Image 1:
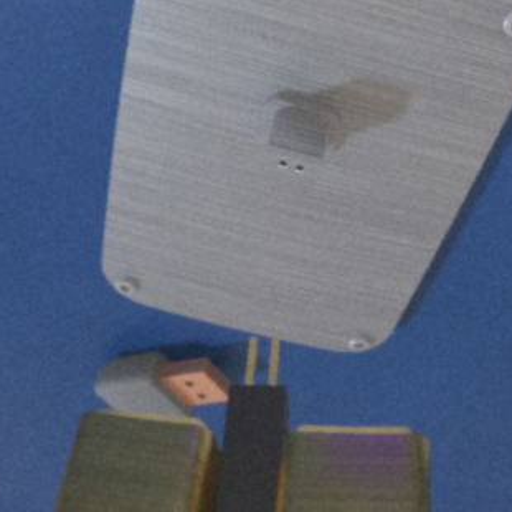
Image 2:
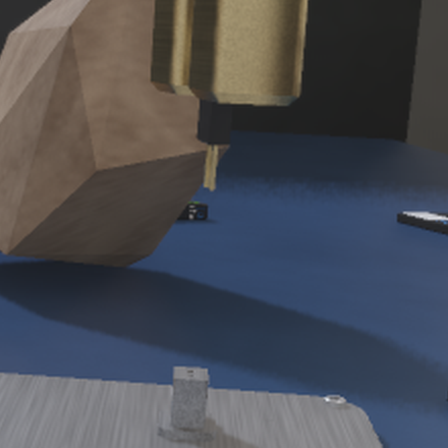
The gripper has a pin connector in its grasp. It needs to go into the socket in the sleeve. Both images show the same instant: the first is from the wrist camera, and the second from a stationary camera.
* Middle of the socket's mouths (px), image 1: [291, 166]
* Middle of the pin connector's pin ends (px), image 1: [264, 338]
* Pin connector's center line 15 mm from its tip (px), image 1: [255, 452]
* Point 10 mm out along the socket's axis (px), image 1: [283, 214]
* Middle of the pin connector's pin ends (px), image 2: [208, 188]
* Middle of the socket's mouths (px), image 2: [191, 373]
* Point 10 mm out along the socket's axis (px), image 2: [195, 315]
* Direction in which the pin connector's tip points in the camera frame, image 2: [-0.07, 0.96, 0.26]
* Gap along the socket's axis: 31.4 mm
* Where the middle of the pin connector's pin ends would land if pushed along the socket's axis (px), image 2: [194, 373]
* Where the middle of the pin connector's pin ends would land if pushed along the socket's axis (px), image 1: [292, 163]
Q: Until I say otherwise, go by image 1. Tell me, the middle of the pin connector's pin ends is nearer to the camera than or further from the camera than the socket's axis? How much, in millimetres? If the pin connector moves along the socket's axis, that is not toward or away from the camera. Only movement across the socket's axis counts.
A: 0.5 mm nearer
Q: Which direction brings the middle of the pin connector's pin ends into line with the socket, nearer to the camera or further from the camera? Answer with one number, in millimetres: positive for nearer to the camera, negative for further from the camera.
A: -0.5
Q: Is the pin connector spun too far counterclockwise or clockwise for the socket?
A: Counterclockwise
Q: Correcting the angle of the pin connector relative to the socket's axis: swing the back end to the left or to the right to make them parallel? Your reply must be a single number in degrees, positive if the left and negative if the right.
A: 2
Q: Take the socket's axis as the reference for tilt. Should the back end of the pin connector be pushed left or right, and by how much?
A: Left, 2°
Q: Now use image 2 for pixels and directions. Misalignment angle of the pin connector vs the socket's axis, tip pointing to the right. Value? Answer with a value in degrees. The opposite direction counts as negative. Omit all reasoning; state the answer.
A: -1
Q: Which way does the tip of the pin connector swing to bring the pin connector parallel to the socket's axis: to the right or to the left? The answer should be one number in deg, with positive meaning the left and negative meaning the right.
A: -1
